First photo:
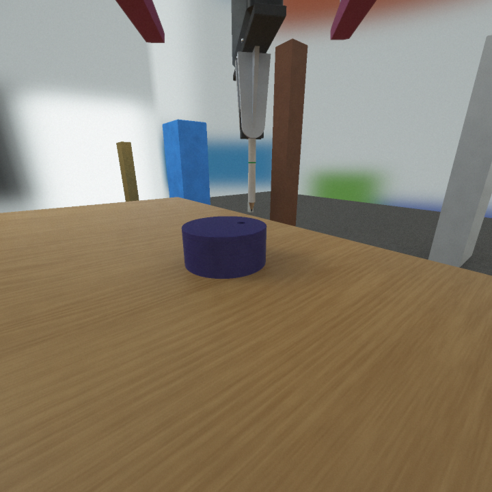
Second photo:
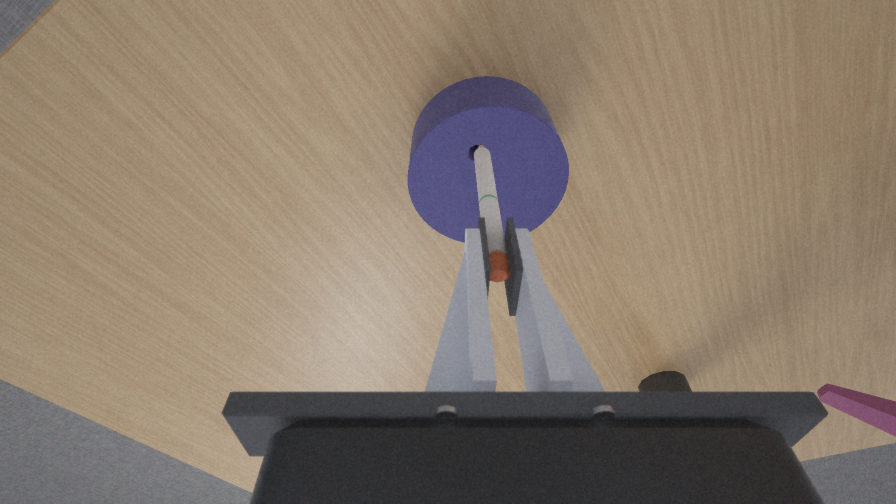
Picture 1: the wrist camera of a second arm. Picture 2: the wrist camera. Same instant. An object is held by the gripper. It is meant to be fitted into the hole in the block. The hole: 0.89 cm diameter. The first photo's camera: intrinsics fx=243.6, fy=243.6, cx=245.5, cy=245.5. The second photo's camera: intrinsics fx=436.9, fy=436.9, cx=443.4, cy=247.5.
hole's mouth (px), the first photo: (241, 222)
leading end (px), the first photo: (251, 211)
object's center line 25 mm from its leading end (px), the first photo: (251, 187)
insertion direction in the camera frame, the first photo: [0.00, 0.95, 0.33]
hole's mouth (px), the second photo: (476, 153)
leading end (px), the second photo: (480, 144)
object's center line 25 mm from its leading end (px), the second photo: (484, 171)
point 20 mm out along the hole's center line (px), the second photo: (479, 173)
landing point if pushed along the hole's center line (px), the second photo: (479, 133)
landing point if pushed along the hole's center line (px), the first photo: (251, 222)
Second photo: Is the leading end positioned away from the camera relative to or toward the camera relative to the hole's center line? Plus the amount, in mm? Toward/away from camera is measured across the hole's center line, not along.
10.7 mm toward
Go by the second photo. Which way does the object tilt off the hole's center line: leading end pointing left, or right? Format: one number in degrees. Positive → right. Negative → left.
0
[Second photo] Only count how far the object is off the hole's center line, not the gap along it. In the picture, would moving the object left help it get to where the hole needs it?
Yes
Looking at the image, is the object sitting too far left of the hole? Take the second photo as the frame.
No
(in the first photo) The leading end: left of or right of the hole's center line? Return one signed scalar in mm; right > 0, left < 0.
10.9
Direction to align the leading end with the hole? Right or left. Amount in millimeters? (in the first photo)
10.9 mm left
